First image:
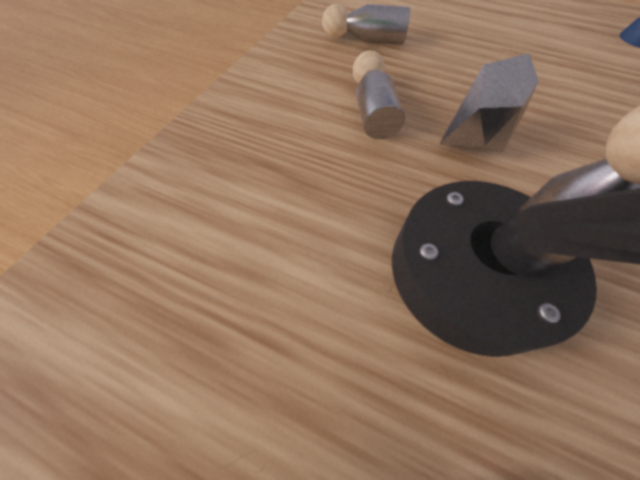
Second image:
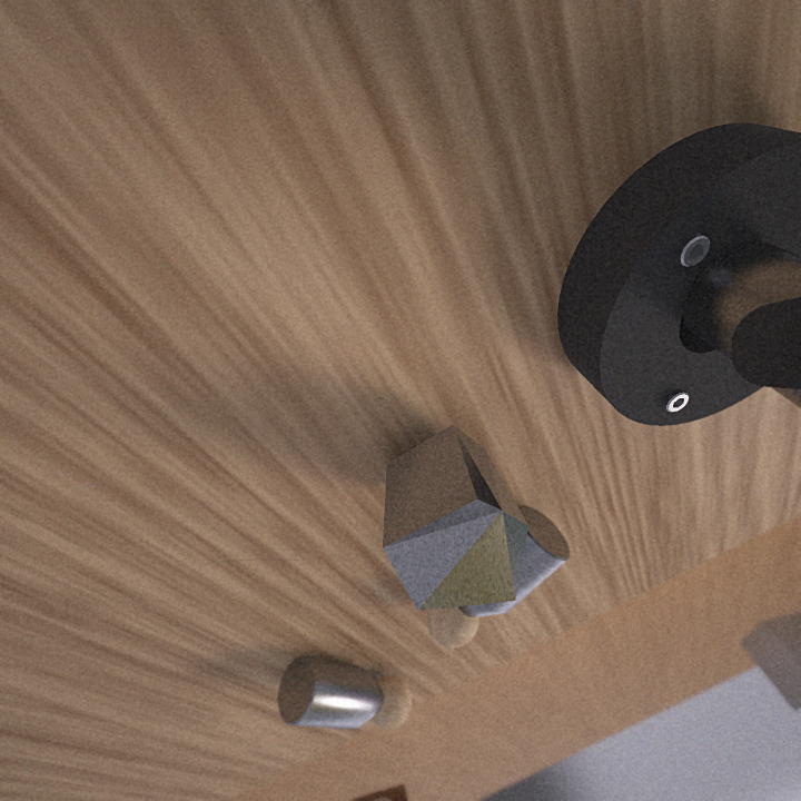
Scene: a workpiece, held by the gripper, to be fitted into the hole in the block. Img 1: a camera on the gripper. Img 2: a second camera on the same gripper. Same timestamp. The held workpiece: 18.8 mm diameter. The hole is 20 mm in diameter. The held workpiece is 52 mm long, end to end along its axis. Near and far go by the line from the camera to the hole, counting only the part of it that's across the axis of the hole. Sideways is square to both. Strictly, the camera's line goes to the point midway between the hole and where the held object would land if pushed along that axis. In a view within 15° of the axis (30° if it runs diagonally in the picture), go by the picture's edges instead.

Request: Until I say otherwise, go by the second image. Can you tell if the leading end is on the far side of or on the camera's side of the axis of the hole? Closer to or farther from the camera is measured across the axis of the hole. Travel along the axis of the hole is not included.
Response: Camera's side
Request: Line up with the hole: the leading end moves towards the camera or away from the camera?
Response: Away
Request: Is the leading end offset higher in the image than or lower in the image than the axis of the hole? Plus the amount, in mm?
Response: Higher, 3.0 mm
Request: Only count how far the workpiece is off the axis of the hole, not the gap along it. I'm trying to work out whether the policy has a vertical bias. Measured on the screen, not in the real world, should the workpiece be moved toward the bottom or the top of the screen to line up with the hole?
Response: Bottom
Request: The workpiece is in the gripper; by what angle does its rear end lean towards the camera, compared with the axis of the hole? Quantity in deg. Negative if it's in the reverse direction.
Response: 1
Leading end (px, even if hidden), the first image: (520, 250)
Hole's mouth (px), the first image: (501, 246)
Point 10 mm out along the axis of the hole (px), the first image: (521, 230)
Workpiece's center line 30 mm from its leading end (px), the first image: (604, 189)
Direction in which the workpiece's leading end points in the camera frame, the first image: [-0.04, 0.51, 0.86]
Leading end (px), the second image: (728, 289)
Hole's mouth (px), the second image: (726, 309)
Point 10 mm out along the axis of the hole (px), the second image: (769, 334)
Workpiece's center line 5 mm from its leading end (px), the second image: (749, 301)
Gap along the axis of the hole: 0.7 mm
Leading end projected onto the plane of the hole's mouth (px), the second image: (725, 288)
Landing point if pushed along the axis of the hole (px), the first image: (518, 251)
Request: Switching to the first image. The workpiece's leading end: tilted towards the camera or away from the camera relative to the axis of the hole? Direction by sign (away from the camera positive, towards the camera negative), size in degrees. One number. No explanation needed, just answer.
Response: -1
